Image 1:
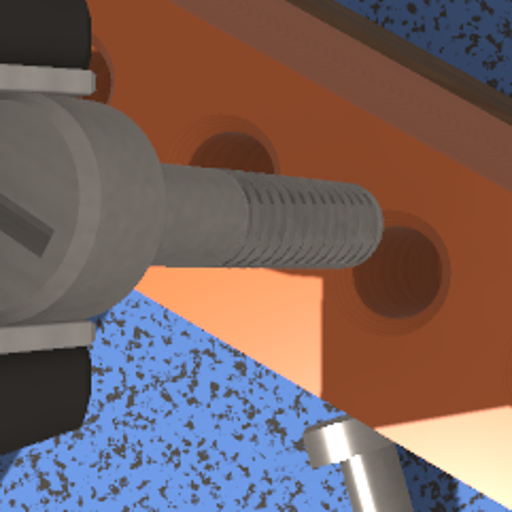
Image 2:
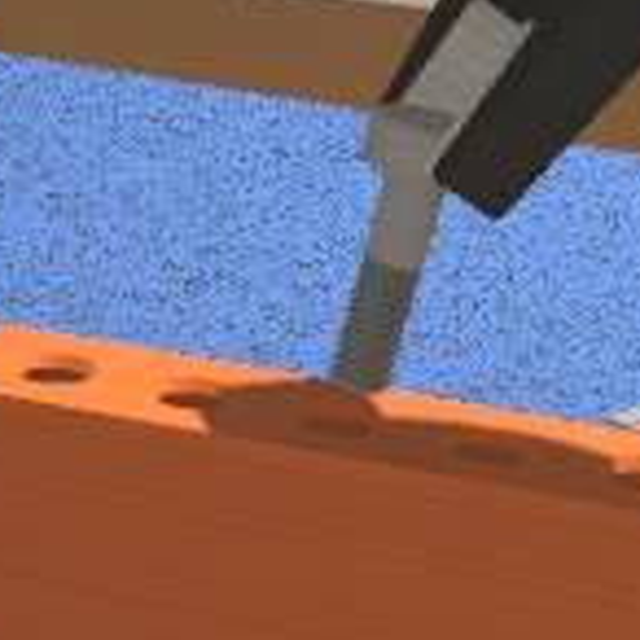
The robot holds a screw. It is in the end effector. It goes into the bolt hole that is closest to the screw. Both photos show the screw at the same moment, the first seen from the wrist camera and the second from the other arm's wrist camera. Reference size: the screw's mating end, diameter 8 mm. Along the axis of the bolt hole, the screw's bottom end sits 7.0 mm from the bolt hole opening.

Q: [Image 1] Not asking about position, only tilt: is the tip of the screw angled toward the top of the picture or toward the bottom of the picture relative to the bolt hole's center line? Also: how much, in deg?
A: down, 3°
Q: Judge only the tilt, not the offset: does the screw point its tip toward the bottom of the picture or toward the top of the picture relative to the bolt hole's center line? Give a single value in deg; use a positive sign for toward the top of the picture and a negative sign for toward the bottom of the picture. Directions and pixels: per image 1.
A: -3
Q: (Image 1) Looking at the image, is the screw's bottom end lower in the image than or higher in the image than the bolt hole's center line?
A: higher
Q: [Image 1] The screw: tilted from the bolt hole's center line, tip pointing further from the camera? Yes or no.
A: no
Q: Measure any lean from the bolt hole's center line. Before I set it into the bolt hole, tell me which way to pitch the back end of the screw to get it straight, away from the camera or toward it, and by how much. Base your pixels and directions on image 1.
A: Toward the camera by 8°
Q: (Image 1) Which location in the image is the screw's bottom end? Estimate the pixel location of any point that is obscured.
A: [348, 225]
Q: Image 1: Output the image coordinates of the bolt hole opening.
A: [389, 273]
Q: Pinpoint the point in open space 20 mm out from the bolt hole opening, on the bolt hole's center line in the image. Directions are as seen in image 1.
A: [269, 285]
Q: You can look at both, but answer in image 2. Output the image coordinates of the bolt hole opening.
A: [337, 418]
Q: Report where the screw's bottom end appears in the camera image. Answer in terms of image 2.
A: [357, 381]
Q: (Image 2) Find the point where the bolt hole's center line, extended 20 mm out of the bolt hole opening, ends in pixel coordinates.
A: [354, 274]
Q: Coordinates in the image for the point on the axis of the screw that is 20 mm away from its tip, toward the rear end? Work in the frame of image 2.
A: [400, 236]
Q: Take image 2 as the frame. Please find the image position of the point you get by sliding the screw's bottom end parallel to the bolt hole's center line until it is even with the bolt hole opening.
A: [351, 432]
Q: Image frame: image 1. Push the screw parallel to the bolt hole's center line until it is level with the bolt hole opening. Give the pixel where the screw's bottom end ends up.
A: [385, 225]
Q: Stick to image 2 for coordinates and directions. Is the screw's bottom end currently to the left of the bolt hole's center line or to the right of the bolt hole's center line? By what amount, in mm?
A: right, 2.0 mm
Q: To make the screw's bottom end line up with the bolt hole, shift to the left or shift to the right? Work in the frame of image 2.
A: left
